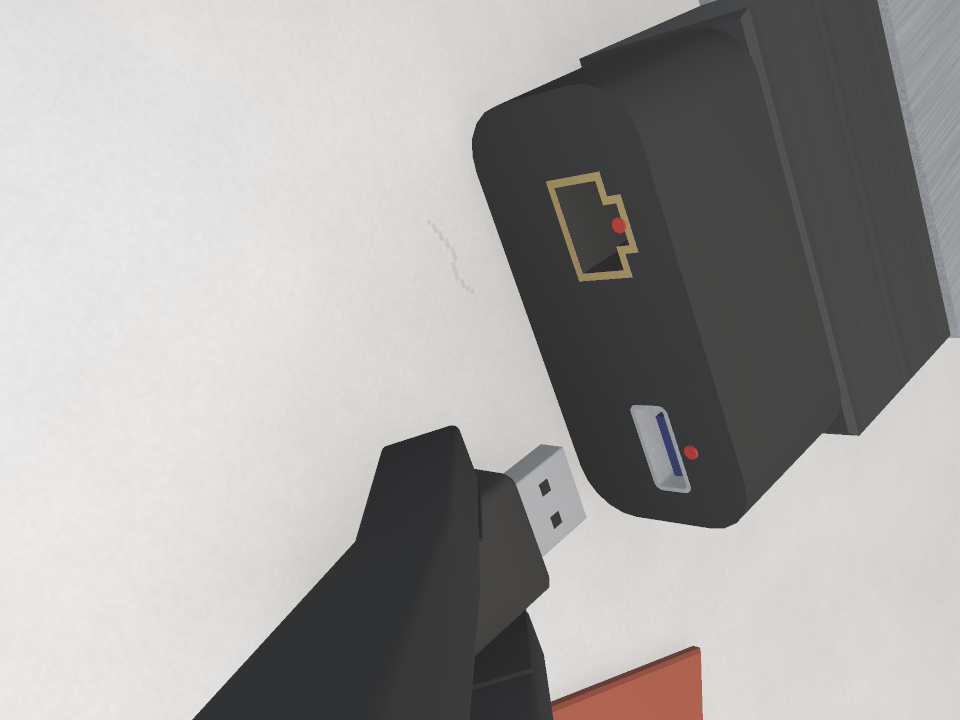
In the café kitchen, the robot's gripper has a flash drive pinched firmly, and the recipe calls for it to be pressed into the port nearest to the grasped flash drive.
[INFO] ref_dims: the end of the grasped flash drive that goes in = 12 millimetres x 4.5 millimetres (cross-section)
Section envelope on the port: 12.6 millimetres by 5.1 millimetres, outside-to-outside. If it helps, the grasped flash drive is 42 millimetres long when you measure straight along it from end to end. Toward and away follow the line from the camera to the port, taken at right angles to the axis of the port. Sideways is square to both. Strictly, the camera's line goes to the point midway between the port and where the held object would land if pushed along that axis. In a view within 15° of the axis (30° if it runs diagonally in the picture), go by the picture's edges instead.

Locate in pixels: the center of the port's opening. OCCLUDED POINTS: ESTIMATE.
[660, 449]
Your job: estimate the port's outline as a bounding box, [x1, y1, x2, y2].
[633, 408, 687, 489]
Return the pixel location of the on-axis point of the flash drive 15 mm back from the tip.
[495, 538]
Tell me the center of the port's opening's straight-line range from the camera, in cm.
14.3 cm
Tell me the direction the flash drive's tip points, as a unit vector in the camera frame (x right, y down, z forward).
[0.67, -0.45, 0.59]
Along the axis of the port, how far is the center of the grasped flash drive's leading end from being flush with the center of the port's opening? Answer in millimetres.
9.1 mm
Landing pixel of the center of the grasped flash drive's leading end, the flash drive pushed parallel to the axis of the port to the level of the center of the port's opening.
[602, 448]
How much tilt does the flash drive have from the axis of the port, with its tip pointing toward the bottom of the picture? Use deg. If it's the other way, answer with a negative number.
0
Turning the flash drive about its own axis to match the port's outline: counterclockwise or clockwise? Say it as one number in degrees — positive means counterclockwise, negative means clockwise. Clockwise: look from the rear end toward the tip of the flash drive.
+1
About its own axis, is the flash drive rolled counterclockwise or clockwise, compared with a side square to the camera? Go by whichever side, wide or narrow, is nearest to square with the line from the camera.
clockwise
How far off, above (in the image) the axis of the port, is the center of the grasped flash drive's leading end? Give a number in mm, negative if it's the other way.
+5.4
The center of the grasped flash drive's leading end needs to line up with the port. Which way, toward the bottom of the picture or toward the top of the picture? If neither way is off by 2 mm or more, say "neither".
down
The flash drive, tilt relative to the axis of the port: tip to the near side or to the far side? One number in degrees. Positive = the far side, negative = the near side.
0
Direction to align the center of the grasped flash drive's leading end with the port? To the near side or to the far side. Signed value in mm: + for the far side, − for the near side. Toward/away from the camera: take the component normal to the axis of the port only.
-9.9
